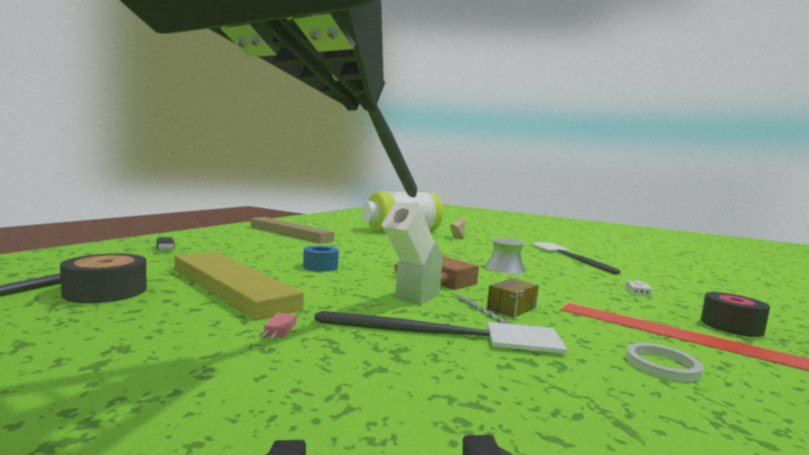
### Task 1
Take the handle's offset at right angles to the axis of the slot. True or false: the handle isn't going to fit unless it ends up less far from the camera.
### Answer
True

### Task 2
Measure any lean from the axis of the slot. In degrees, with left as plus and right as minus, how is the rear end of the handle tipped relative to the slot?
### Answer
+3°

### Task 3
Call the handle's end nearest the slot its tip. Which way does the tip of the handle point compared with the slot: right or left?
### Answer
Right

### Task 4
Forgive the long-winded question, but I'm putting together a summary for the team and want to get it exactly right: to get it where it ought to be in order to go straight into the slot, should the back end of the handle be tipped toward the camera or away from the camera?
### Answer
Away

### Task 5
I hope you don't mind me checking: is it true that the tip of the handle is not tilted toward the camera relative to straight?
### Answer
Yes

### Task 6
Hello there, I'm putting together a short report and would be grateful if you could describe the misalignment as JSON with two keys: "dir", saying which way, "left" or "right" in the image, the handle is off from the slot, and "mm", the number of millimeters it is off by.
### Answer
{"dir": "right", "mm": 13.4}

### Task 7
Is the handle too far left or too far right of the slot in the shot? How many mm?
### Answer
Right, 13.4 mm
